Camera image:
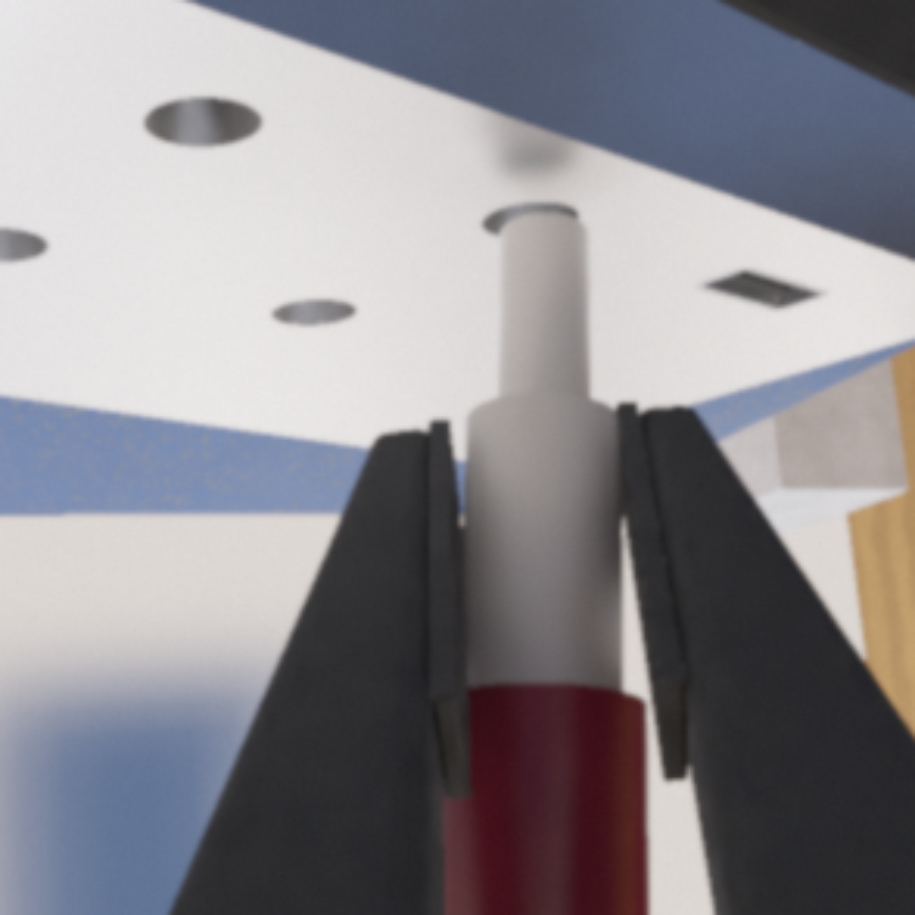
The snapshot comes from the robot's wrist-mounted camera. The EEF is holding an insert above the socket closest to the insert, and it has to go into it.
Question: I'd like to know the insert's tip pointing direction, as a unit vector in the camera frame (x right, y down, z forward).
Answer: [0.02, -0.95, 0.32]

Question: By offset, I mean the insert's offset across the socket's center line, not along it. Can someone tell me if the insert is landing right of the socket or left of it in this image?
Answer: It's landing right of it.

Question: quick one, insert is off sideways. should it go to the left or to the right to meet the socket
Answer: to the left

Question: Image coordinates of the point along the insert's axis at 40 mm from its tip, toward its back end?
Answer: (541, 766)

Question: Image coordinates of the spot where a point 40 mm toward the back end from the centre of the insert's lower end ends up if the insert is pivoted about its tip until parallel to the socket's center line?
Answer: (595, 771)

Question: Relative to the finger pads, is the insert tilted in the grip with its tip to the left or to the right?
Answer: Right

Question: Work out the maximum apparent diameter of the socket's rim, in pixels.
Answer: 99 px

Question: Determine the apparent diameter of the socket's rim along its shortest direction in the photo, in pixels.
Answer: 35 px

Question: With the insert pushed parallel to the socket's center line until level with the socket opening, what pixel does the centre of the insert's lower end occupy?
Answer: (541, 198)

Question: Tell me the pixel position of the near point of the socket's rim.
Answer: (528, 202)

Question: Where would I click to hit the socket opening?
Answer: (530, 220)

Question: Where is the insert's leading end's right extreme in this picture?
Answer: (590, 231)

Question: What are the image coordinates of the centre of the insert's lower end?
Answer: (545, 232)

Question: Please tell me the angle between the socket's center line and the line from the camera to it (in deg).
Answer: 69°

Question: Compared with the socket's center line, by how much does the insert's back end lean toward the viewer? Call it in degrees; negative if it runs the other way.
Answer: 7

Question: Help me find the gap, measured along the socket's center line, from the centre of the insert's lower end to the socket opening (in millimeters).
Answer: 2.8 mm

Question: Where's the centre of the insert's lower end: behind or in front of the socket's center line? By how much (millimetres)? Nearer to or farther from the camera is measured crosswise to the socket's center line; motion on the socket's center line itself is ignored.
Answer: In front, 4.4 mm

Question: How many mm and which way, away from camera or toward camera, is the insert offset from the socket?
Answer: 4.4 mm toward the camera.
